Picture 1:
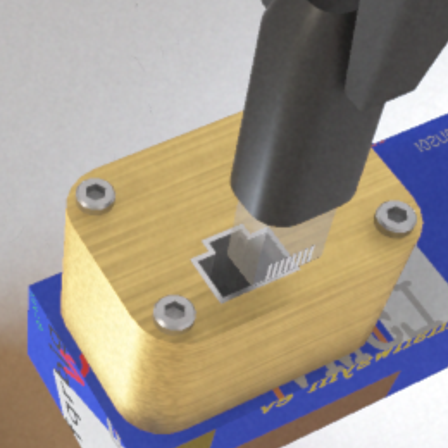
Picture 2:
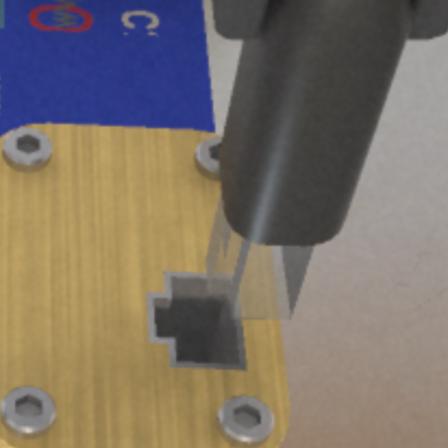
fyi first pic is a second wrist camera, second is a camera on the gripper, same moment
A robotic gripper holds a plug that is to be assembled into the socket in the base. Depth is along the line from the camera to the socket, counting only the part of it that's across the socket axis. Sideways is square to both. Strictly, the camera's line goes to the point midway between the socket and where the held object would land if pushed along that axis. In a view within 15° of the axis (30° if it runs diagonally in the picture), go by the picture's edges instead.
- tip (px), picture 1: (273, 256)
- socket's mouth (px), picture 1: (245, 264)
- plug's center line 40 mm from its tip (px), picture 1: (331, 37)
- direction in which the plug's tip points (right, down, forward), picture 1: [0.02, 0.53, 0.85]
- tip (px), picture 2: (255, 279)
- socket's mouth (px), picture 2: (204, 319)
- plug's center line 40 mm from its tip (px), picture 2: (330, 3)
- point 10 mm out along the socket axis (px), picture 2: (221, 266)
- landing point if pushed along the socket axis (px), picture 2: (242, 317)
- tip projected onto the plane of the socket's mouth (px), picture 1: (264, 285)
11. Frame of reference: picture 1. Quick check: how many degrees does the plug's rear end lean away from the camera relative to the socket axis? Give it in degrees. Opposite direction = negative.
+2
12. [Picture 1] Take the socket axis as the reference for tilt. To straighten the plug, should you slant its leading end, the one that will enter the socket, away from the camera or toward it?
away
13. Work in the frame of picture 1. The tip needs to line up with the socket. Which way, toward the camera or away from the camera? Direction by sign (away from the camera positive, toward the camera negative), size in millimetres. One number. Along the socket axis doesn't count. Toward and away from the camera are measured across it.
+2.7
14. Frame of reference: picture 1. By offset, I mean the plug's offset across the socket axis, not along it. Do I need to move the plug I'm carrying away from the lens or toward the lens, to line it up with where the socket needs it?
I need to move it away from the lens.
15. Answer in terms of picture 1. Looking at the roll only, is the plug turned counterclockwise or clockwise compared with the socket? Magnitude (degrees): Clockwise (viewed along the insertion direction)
counterclockwise, 1°
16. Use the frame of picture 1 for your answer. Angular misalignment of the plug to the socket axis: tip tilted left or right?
right
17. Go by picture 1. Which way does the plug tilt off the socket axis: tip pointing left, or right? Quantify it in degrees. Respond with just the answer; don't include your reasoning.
right, 2°
